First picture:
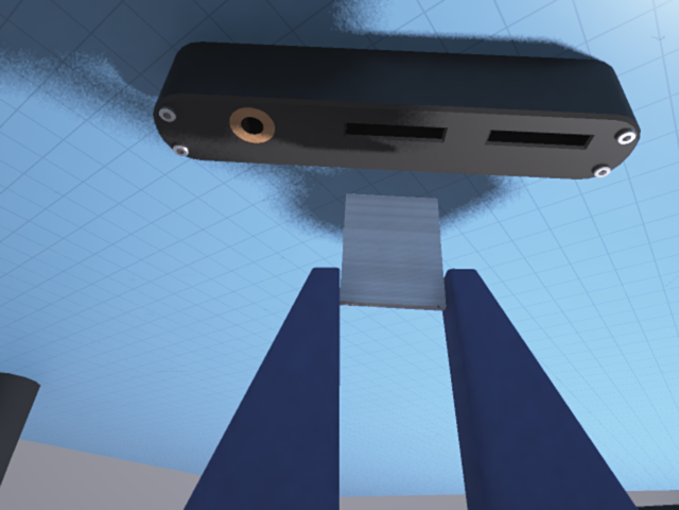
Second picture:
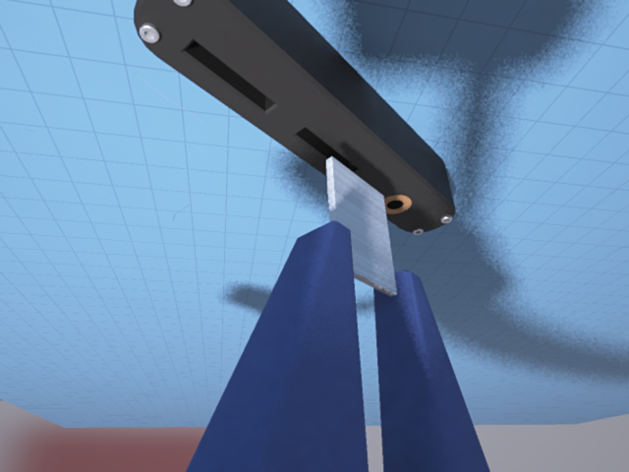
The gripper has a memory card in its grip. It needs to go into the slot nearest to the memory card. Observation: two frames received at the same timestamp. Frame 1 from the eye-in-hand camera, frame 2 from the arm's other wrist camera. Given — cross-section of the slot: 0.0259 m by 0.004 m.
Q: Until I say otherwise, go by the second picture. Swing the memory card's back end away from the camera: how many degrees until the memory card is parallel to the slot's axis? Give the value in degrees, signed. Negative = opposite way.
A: 0
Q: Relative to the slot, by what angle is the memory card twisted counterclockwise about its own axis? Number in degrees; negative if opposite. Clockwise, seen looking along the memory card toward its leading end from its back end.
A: 0
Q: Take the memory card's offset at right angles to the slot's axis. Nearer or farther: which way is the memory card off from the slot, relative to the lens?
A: Nearer
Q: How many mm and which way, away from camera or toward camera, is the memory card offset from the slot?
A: 5.4 mm toward the camera.
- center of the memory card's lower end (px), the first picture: (391, 198)
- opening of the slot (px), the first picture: (394, 132)
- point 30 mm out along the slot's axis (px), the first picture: (396, 222)
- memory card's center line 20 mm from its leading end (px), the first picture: (391, 261)
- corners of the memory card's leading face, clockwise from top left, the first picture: (346, 193), (437, 197), (435, 203), (345, 198)
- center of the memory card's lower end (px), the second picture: (356, 178)
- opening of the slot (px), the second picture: (328, 154)
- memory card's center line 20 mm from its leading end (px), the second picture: (362, 239)
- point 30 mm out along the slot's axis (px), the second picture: (334, 236)
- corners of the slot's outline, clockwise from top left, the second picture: (295, 135), (305, 129), (358, 170), (349, 175)
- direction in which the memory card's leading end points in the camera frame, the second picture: [-0.03, -0.86, 0.51]
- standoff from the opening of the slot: 14.7 mm
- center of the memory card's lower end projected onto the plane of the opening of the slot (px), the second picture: (352, 139)
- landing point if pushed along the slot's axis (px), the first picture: (390, 158)
